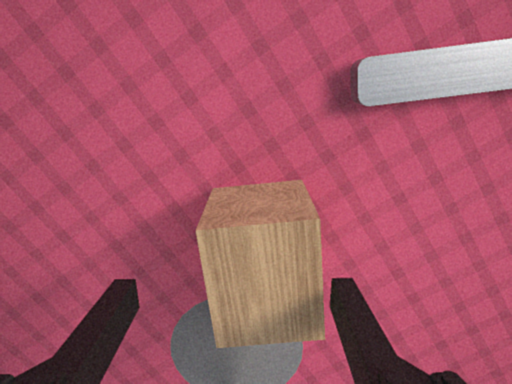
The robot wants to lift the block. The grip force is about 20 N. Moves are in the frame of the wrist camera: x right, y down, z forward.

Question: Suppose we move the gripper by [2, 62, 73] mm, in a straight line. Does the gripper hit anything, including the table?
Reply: Yes
